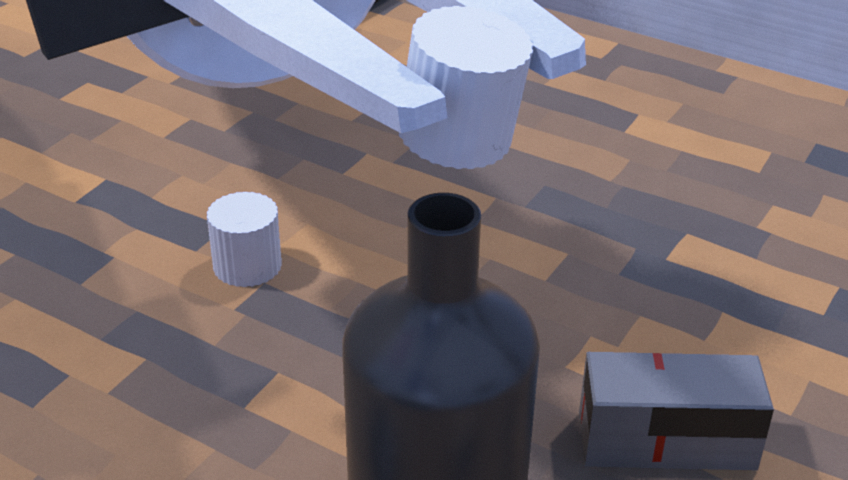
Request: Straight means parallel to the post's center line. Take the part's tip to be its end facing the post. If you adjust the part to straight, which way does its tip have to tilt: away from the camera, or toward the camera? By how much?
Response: Toward the camera, 4 degrees
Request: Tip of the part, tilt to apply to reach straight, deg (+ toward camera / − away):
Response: 4°
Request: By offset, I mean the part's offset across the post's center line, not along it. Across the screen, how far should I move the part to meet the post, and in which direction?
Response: 1.4 mm to the left
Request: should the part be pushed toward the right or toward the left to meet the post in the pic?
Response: toward the left
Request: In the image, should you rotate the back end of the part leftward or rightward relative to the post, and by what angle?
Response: Leftward, 7°
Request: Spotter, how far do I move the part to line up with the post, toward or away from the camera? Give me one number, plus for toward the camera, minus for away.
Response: -2.4 mm
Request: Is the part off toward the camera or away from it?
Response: toward
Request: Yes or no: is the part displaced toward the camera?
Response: Yes
